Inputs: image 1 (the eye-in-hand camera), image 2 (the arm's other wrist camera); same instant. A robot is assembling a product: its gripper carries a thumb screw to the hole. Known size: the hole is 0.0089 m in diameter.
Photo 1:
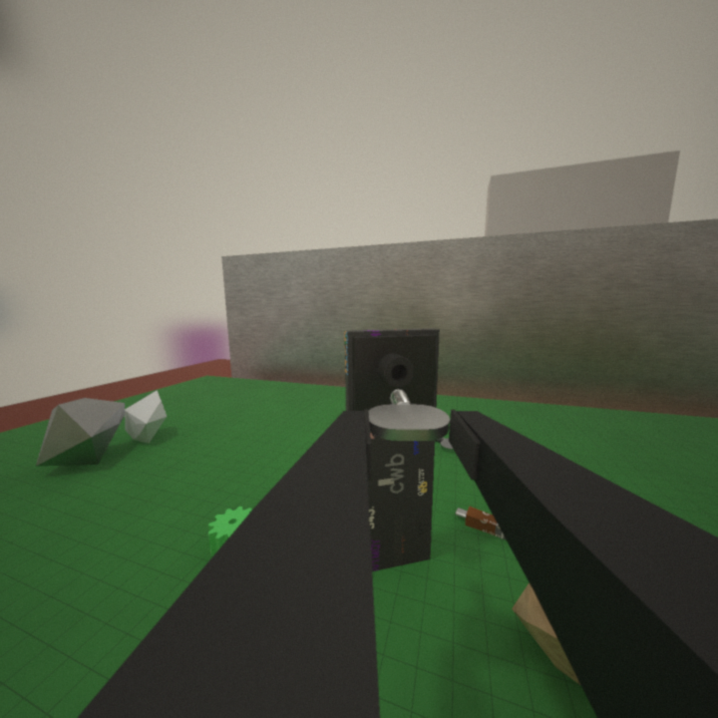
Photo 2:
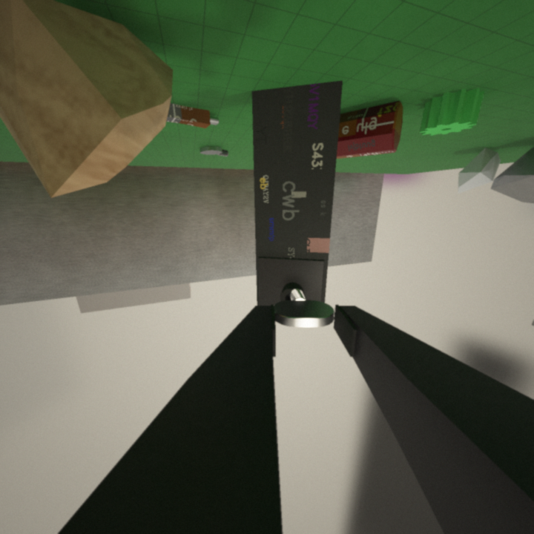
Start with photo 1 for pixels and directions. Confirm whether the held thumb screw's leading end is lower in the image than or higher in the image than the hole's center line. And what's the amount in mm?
Lower, 9 mm
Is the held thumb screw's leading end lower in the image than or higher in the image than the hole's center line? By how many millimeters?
Lower, 9 mm
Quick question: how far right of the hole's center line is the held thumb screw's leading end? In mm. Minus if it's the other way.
-4
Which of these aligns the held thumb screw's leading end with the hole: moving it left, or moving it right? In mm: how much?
Right, 4 mm
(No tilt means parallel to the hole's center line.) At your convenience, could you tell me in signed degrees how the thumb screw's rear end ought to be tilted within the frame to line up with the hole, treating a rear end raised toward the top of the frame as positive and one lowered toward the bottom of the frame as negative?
+4°
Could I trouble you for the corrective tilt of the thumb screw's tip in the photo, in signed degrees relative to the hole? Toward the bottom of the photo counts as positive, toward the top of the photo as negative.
+4°
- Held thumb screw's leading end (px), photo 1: (398, 396)
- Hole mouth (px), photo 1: (399, 372)
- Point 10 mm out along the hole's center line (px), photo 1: (406, 377)
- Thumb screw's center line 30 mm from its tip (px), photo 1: (408, 425)
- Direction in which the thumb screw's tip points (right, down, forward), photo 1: [0.00, -0.24, 0.97]
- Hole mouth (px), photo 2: (291, 299)
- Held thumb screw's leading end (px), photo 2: (296, 294)
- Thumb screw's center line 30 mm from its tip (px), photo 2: (303, 315)
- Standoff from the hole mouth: 11 mm
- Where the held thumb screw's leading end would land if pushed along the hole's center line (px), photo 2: (297, 287)
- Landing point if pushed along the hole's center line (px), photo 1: (390, 390)
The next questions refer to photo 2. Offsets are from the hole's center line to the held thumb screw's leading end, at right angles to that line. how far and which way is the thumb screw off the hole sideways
3 mm right
